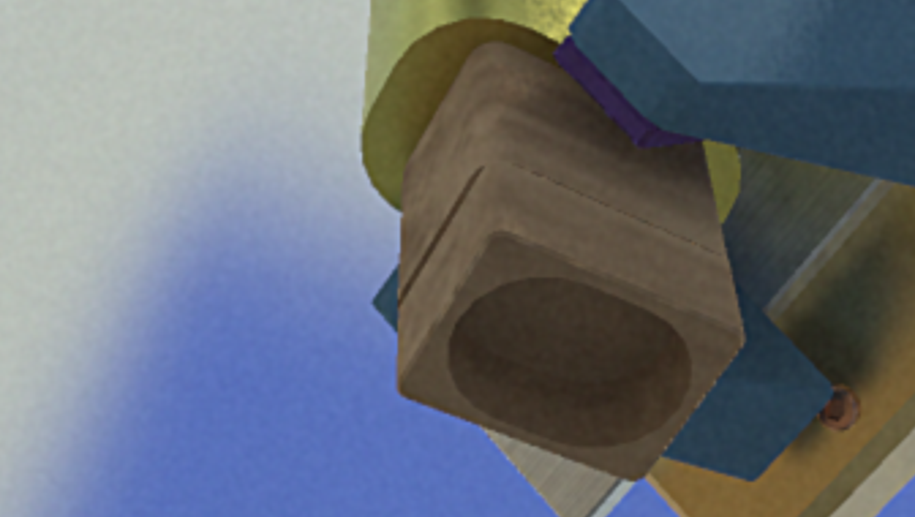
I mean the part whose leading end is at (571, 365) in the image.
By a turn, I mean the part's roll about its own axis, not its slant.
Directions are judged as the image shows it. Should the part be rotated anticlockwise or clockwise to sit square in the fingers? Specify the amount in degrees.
clockwise, 4°
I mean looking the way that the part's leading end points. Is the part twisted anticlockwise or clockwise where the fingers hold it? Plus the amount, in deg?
clockwise, 4°
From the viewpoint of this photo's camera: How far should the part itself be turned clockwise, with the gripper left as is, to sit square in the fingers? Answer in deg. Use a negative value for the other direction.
4
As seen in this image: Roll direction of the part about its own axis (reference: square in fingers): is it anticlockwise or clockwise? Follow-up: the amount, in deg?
anticlockwise, 4°
